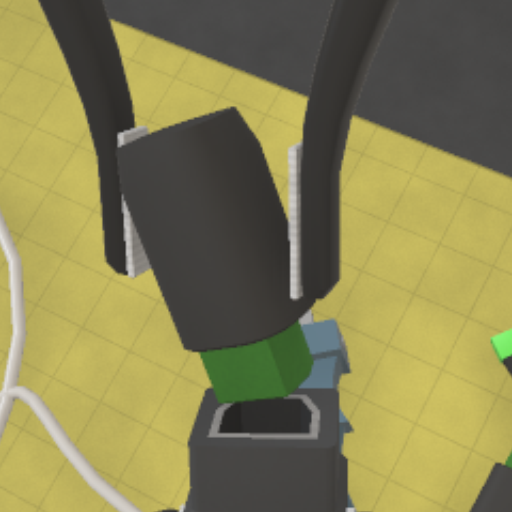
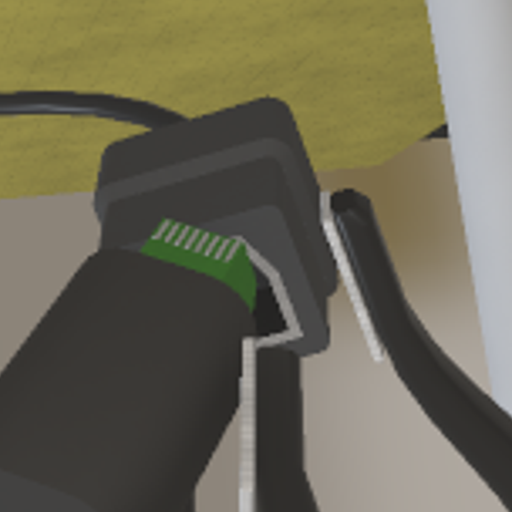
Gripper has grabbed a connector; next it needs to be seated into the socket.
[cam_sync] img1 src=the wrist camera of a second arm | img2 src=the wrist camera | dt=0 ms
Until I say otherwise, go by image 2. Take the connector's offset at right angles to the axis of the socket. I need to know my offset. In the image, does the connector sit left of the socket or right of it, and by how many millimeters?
Left of it, 1.8 mm

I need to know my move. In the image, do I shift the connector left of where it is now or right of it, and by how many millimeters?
Right of it, 1.8 mm

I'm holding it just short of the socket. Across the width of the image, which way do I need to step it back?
To the right.

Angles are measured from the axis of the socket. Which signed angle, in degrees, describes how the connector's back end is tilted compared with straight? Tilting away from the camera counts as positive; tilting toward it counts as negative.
+4°

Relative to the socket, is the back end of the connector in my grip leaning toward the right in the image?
No

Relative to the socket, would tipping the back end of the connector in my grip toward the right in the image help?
Yes

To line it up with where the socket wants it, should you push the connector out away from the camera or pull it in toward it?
Push out

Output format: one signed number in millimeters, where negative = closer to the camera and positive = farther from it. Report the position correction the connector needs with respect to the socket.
5.4

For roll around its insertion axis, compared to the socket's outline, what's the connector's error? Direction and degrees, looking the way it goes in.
Clockwise 26°

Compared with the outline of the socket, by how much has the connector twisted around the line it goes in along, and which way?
Clockwise, 26°.

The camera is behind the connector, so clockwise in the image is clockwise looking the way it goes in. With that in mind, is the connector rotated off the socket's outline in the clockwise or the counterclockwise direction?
It's rotated off in the clockwise direction.
